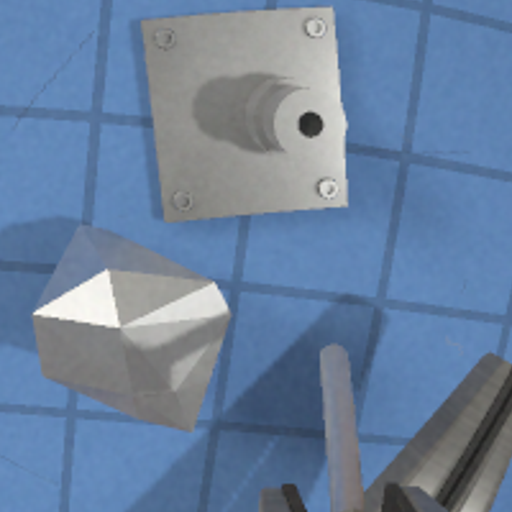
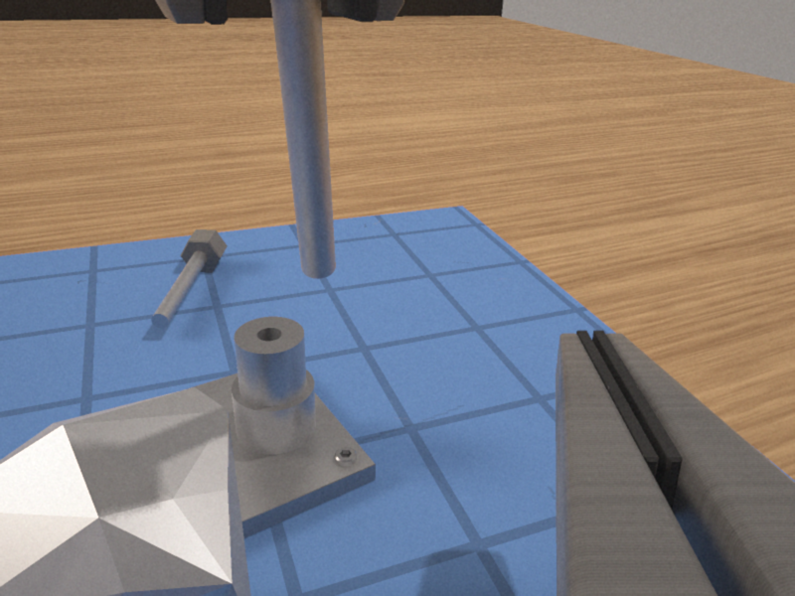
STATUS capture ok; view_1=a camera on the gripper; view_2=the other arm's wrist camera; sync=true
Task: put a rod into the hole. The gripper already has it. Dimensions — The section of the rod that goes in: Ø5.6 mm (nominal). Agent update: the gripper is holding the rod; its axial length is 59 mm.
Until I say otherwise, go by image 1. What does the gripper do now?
Swing the rod's rear end 8° to the right and 17° toward the top of the picture, pivoting on its tip. Shift the rod 1 mm to the right and 42 mm toward the top of the picture. Then slide it straight in.
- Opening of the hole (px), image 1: (310, 124)
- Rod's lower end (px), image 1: (333, 356)
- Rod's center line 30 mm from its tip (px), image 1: (343, 461)
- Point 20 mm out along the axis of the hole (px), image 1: (332, 132)
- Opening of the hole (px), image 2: (269, 334)
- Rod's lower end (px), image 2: (318, 266)
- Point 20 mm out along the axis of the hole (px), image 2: (263, 260)
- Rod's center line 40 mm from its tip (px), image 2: (298, 29)
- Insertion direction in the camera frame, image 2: [-0.04, 0.87, 0.49]
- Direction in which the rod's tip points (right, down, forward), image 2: [-0.04, 0.66, 0.75]
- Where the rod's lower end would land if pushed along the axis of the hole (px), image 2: (323, 444)
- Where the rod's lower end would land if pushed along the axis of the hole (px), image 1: (294, 301)

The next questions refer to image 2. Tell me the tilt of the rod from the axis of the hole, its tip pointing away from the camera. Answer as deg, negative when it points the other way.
19

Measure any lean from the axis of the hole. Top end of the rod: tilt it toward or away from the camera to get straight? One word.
away
